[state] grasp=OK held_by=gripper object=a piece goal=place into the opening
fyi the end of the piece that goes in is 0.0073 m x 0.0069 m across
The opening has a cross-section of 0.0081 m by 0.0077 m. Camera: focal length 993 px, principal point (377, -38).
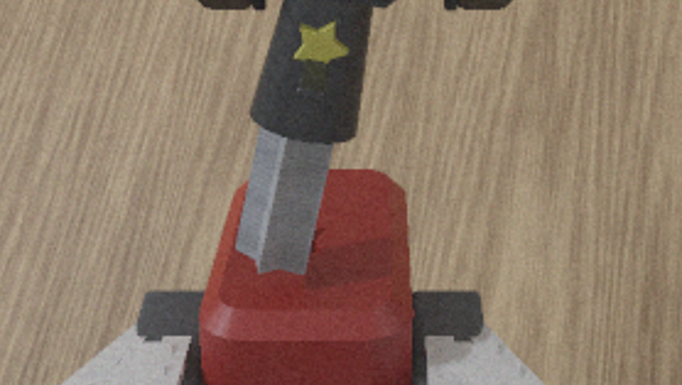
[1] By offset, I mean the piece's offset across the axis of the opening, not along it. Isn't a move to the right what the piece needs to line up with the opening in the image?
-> Yes

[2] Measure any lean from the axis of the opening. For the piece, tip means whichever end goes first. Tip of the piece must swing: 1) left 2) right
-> 2

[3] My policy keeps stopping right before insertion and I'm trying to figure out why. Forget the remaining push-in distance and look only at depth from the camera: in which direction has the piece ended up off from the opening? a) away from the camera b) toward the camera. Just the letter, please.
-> b

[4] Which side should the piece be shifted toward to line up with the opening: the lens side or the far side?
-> the far side
